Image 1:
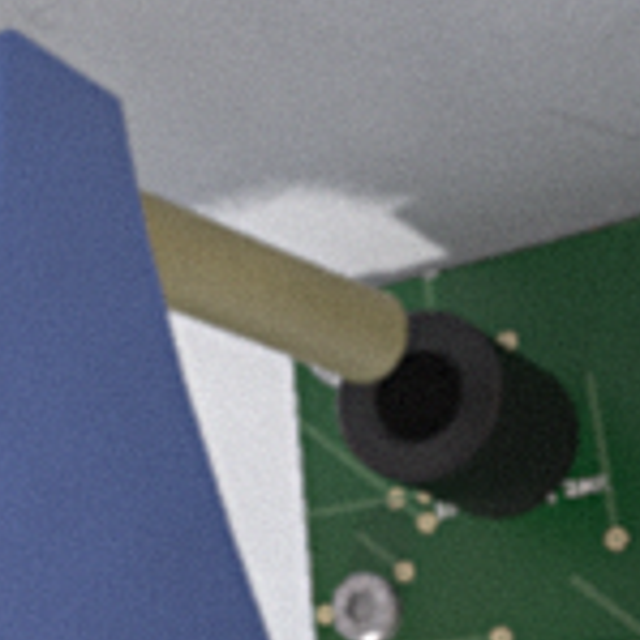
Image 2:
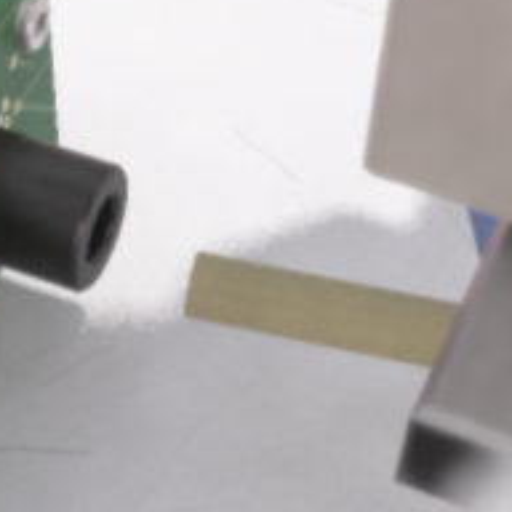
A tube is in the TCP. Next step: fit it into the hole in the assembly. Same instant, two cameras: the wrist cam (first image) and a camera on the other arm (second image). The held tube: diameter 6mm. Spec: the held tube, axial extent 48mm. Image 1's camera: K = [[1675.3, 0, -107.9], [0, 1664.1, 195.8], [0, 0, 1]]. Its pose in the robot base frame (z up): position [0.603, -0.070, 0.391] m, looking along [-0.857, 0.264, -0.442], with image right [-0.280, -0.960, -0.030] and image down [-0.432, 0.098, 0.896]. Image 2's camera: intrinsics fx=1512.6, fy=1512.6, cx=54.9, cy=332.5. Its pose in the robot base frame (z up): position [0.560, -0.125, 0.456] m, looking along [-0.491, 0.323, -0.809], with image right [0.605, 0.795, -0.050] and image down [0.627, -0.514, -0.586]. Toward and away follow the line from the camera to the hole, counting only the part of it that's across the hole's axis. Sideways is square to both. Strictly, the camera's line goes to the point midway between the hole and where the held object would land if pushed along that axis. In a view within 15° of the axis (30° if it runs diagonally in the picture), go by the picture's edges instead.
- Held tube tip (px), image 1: (367, 336)
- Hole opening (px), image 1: (412, 392)
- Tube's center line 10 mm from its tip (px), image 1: (258, 292)
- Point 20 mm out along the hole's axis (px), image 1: (248, 305)
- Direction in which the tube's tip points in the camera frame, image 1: [0.80, 0.31, 0.51]
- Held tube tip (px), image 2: (191, 283)
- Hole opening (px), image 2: (103, 230)
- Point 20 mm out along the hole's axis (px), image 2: (316, 300)
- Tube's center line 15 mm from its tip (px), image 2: (363, 319)
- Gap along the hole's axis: 9.3 mm
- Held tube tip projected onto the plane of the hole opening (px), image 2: (94, 251)
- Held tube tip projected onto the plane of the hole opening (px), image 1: (438, 375)
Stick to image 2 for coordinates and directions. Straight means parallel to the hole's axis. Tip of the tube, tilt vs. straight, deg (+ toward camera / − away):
7°
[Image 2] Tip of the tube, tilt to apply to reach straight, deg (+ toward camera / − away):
-7°
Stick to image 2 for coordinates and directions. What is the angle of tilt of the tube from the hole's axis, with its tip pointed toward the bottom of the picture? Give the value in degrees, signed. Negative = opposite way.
+7
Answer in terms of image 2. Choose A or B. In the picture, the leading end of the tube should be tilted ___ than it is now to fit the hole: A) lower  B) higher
B
